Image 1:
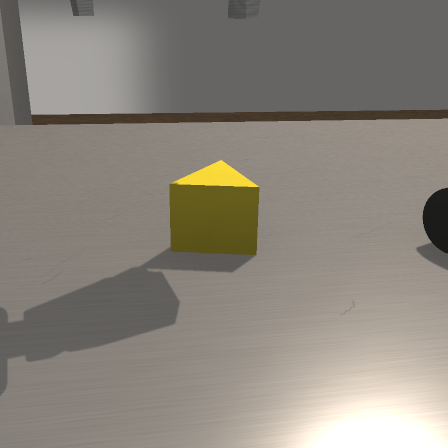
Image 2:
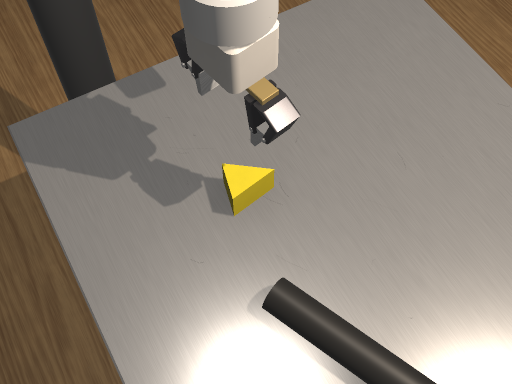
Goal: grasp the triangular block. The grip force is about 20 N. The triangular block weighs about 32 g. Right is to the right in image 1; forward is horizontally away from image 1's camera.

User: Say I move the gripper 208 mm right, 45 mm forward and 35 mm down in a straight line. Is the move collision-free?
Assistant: Yes.
